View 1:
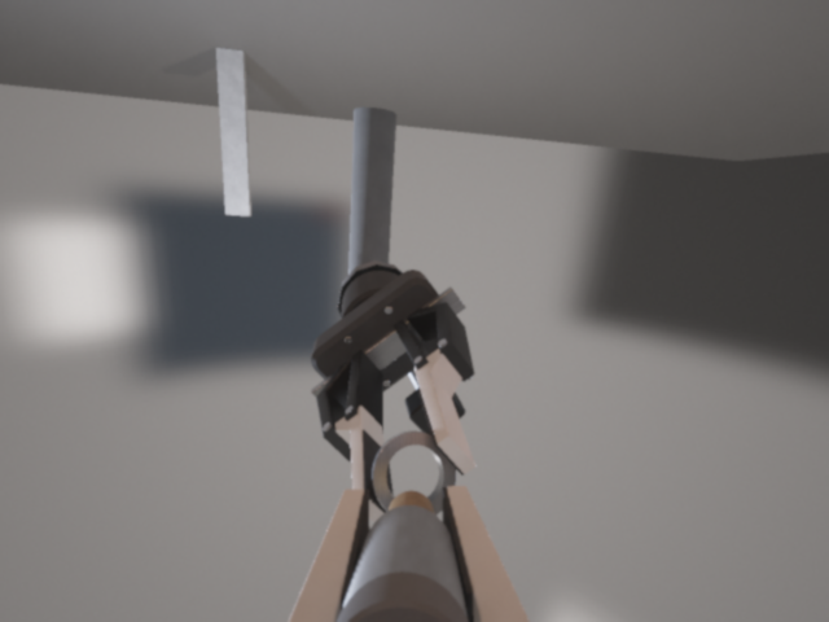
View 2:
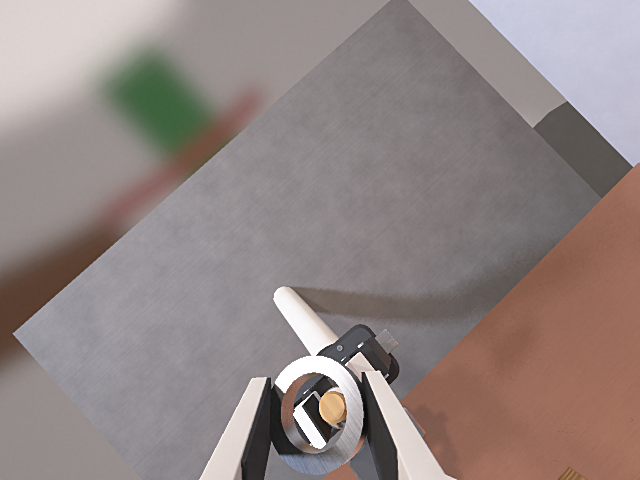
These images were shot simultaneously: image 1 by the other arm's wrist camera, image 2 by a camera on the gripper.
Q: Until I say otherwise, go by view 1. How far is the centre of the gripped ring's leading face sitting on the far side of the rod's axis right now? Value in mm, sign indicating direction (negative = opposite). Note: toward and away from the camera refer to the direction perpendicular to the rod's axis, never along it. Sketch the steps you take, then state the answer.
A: Leading end at (415, 475), rod at (411, 513)
Gap along the axis ≈ 38.1 mm
Pushed straight on, it lands at (413, 507)
Its miss has a component of 6.5 px towards the camera
Scale that way ≈ 3.75 px/mm
Offset = 6.5 / 3.75 = 1.7 mm
=> -1.7
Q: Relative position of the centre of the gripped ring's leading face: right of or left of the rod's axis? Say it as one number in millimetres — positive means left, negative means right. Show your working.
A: Leading end at (415, 475), rod at (411, 513)
Gap along the axis ≈ 38.1 mm
Pushed straight on, it lands at (413, 507)
Its miss has a component of 2.1 px right
Scale that way ≈ 3.49 px/mm
Offset = 2.1 / 3.49 = 0.6 mm
=> -0.6
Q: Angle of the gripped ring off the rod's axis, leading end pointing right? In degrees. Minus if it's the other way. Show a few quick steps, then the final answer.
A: Leading end at (415, 475)
10 mm back along its center line: (412, 472)
If it were straight, that would be at (415, 469)
The difference has a component of 3.4 px left
At about 2.45 px/mm, that's 3.4 / 2.45 = 1.4 mm
Its rear end leans asin(1.4 / 10) = 8° that way, so its leading end points right
=> 8
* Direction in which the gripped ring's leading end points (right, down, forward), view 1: [0.13, -0.27, -0.95]
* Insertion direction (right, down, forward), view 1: [-0.01, -0.18, -0.98]
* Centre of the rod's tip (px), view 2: (332, 406)
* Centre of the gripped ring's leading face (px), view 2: (322, 409)
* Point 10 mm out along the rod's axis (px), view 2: (329, 406)
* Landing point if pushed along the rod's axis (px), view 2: (336, 409)
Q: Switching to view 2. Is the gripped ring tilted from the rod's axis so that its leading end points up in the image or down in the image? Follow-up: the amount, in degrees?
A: Up, 1 deg
